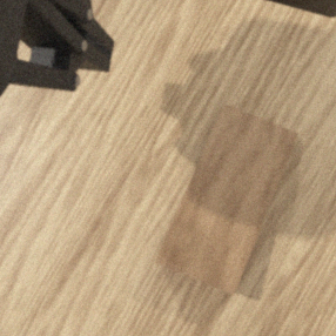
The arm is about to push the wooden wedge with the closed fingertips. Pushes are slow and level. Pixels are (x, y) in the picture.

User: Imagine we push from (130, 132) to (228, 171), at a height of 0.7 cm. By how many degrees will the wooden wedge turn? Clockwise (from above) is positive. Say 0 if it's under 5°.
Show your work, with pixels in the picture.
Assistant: In the picture, it goes mostly right.
The center of mass is at (220, 216).
The push's line passes above the center of mass.
Pushing right, above the center of mass, turns it clockwise.
Answer: 28
